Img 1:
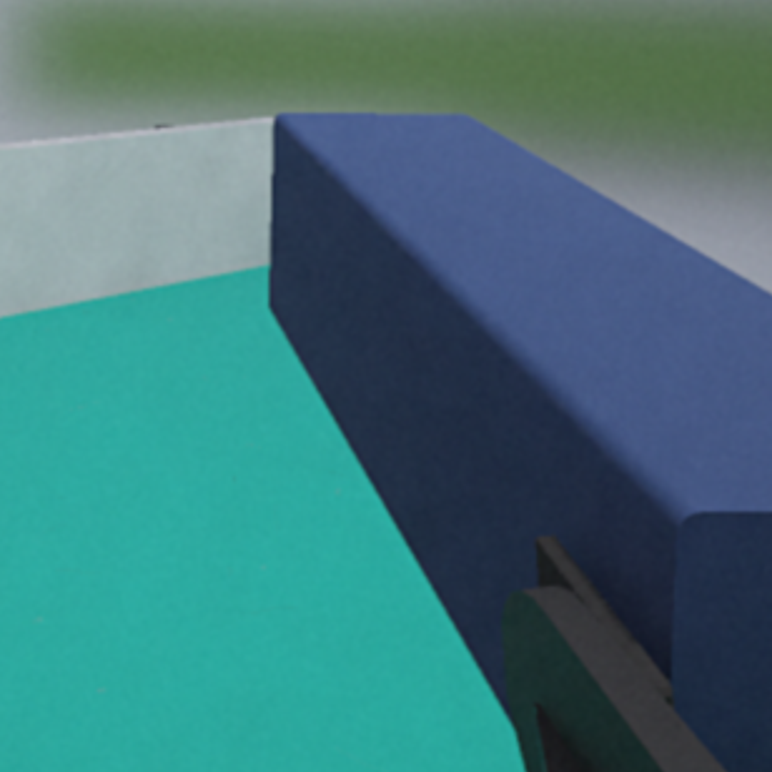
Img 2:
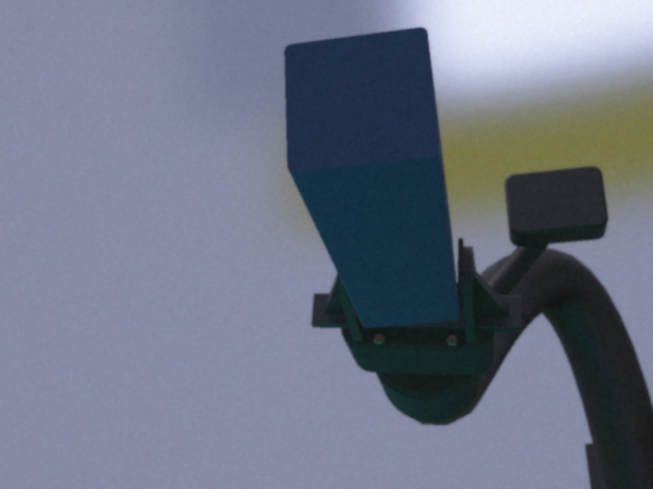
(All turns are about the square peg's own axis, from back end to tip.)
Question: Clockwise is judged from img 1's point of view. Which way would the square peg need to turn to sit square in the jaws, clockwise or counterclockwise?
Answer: Counterclockwise
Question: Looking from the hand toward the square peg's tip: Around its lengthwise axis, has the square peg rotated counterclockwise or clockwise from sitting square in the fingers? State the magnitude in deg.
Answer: 6 deg clockwise
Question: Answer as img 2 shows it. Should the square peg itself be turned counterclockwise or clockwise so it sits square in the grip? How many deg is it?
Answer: 6 deg clockwise
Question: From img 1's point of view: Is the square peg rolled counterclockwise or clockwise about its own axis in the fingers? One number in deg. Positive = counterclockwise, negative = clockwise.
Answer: -6
